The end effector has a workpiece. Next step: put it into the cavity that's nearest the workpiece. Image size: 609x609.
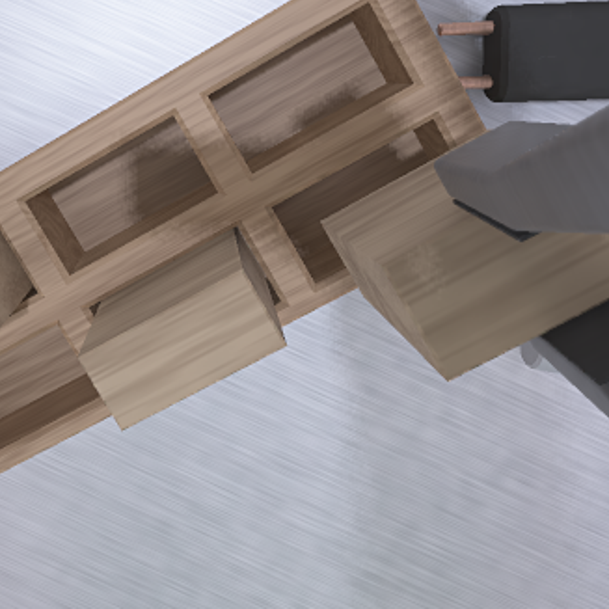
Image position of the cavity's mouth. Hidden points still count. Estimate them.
(374, 204)
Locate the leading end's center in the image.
(423, 213)
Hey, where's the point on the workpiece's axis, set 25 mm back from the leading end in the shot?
(453, 224)
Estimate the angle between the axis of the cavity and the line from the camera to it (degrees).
17.3°
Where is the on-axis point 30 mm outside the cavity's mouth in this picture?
(401, 223)
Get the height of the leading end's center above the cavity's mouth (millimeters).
22.7 mm
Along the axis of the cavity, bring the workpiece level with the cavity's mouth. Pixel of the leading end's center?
(401, 200)
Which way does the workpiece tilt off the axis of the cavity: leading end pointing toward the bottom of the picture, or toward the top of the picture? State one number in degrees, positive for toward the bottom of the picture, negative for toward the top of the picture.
5.4
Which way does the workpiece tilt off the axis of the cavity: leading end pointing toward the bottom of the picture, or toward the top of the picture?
Down
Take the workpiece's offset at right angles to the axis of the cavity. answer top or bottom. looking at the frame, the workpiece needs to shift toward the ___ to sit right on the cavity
bottom
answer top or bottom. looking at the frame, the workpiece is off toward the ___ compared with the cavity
top
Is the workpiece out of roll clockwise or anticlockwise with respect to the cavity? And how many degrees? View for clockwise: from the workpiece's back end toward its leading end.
0.0°
